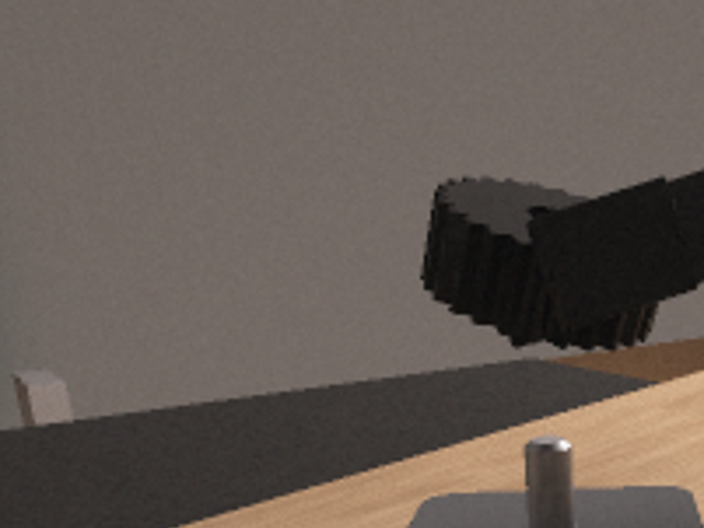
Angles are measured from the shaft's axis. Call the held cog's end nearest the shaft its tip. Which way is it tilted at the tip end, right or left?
left
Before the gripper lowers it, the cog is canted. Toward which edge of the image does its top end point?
Right
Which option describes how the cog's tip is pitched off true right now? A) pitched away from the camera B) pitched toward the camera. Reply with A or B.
A
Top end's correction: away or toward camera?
away
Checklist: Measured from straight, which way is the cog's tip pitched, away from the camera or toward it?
The tip is pitched 14° away from the camera.
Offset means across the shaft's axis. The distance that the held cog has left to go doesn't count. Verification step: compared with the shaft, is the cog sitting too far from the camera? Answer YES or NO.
NO
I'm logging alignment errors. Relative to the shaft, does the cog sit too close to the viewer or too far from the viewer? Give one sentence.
It sits too close to the viewer.
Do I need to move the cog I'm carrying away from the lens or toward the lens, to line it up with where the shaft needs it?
I need to move it away from the lens.
